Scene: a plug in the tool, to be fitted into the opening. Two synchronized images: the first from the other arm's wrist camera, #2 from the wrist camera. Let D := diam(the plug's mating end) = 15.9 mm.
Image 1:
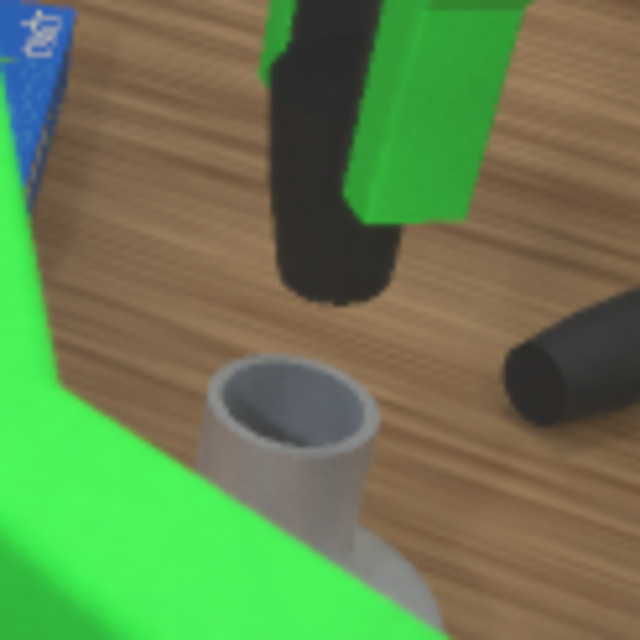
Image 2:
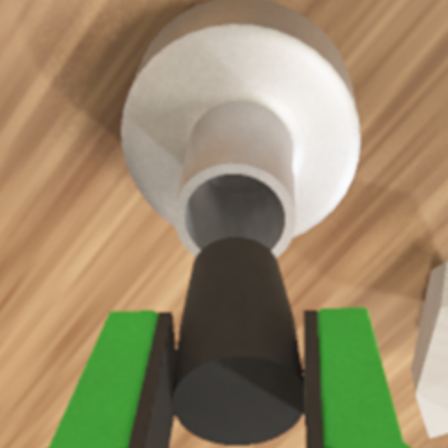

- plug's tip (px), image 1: [334, 270]
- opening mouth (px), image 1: [293, 403]
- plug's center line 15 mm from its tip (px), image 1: [341, 160]
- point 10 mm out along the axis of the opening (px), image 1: [306, 331]
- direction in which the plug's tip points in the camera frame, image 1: [0.03, 0.85, 0.53]
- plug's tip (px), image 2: [235, 271]
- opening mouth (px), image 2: [235, 219]
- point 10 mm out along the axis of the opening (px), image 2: [232, 250]
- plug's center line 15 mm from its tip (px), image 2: [238, 343]
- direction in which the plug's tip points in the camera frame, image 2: [-0.08, -0.68, 0.73]
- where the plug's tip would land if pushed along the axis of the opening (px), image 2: [240, 210]
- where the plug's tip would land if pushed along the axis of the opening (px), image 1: [309, 407]
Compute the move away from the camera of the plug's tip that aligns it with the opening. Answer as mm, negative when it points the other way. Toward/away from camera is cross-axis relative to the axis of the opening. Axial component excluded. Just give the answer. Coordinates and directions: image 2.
1.7
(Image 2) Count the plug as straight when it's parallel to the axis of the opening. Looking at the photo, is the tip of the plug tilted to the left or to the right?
To the left.
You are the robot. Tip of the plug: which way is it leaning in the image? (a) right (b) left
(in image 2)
b
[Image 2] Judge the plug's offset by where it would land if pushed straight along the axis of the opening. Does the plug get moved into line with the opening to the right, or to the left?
left
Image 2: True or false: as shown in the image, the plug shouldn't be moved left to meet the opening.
False
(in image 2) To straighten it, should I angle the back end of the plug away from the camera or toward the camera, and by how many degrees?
Toward the camera, 7 degrees
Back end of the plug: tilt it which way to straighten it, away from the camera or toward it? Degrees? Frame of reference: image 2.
Toward the camera, 7°
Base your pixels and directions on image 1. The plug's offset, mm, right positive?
1.9 mm
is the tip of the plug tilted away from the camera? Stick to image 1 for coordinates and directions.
yes
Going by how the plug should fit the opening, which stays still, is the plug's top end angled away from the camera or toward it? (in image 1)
The top end is angled 6 degrees toward the camera.
